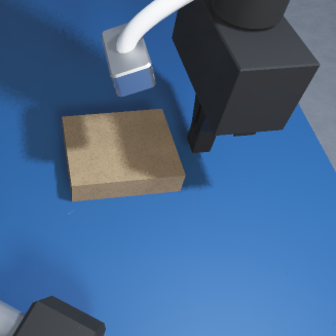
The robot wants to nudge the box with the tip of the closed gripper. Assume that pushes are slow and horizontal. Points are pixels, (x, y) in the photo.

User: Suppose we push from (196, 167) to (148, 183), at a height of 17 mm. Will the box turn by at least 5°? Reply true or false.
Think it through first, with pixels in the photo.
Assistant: In the photo, it goes mostly left.
The center of mass is at (119, 152).
The push's line passes below the center of mass.
Pushing left, below the center of mass, turns it clockwise.
Answer: true
